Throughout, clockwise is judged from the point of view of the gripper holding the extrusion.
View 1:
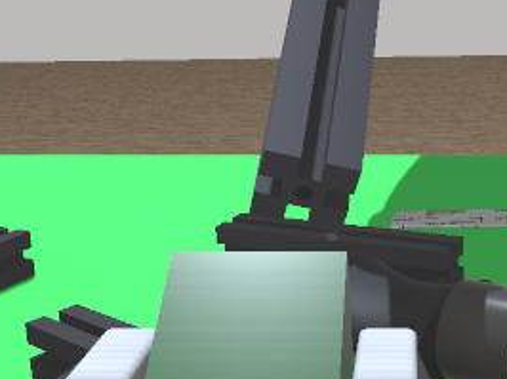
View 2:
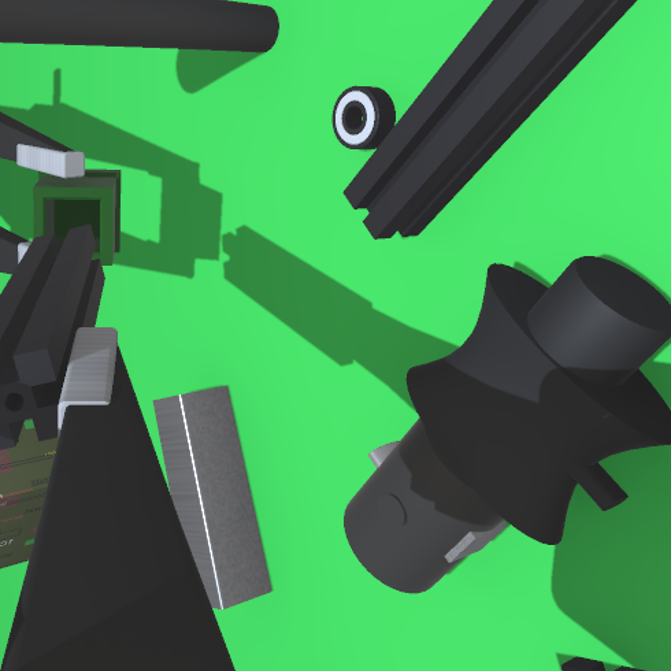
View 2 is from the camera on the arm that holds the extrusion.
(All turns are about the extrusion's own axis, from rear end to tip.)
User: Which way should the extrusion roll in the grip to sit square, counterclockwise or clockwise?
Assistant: clockwise
